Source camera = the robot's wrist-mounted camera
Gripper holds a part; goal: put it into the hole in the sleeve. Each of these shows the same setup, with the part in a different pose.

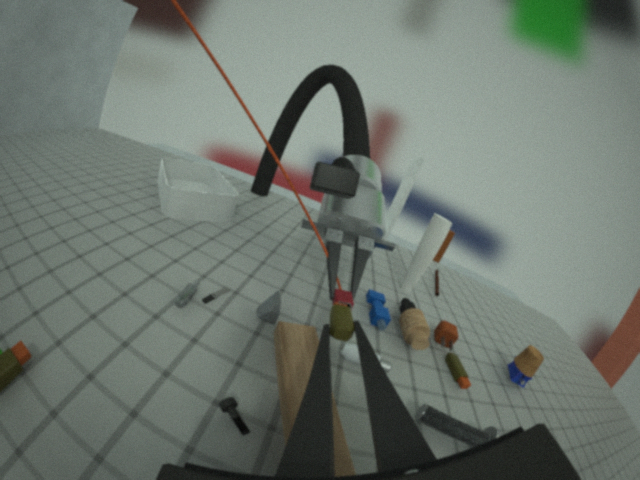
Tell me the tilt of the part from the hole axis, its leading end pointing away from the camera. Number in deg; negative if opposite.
8

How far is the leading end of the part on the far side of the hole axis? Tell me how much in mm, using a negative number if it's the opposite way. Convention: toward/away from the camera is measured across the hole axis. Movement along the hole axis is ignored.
-1.4

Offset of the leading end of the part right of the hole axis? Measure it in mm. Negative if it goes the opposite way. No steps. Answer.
-2.8

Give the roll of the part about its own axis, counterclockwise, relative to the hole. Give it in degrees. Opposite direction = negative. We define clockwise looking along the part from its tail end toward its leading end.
1
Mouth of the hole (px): (343, 307)

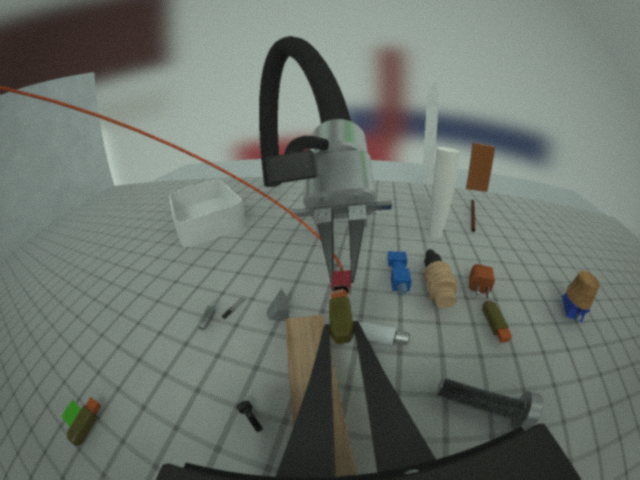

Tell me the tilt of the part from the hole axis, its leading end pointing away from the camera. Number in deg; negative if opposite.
-1

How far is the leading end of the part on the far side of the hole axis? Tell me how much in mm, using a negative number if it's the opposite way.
1.5

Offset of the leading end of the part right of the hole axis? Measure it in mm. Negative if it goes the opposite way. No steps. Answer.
-1.4

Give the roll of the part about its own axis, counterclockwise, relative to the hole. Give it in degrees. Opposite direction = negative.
6
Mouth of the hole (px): (340, 290)

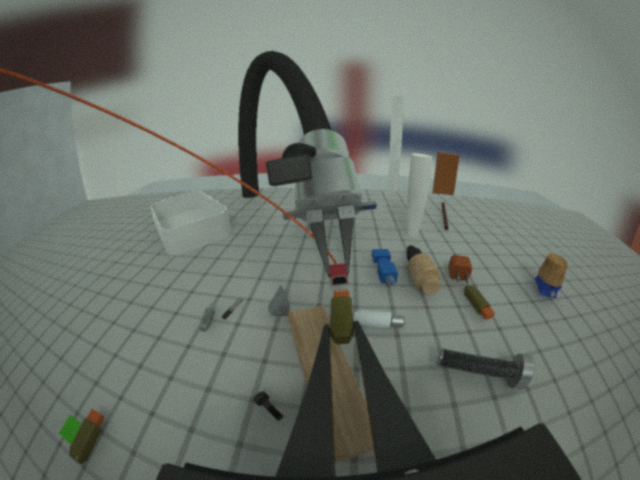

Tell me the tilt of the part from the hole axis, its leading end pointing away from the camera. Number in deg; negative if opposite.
-5

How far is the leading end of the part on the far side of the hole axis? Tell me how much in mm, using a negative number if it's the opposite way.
-2.1

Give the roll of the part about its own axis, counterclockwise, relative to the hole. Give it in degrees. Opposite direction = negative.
0
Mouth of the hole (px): (339, 280)

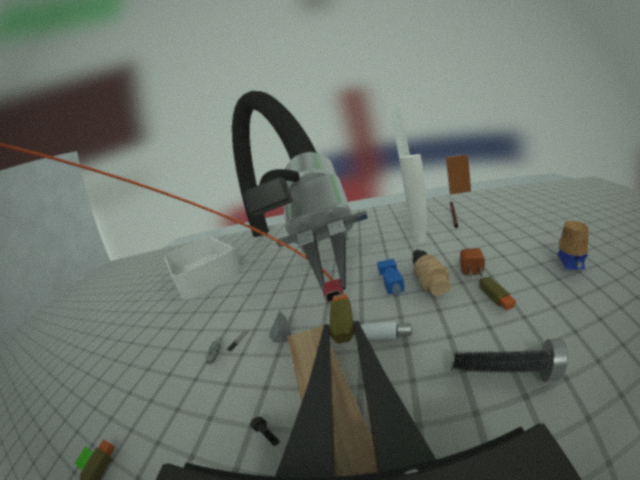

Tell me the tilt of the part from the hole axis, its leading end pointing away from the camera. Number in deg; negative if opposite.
-4

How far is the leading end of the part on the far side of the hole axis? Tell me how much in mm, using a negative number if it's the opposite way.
-1.4

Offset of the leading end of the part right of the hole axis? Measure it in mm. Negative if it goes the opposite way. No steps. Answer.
5.7

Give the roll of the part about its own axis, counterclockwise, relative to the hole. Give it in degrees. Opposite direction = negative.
-1
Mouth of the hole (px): (333, 296)

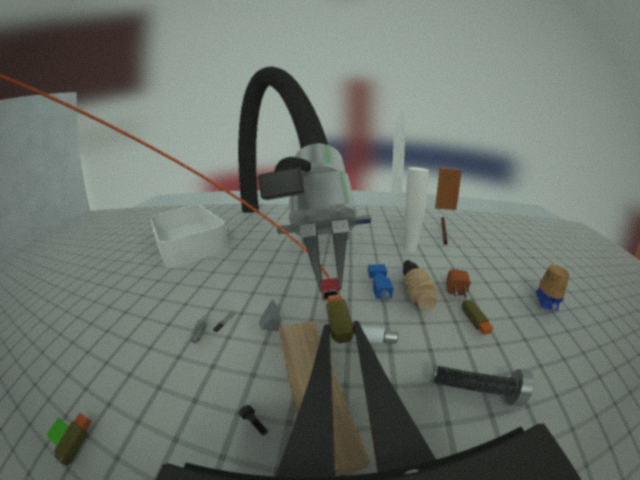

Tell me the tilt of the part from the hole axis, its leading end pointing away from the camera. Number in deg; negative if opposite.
-1

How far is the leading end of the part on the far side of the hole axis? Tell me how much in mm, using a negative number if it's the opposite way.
-3.7

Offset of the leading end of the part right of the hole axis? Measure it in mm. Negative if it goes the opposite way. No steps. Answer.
3.0

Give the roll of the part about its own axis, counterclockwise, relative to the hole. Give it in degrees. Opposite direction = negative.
2
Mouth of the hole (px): (330, 295)
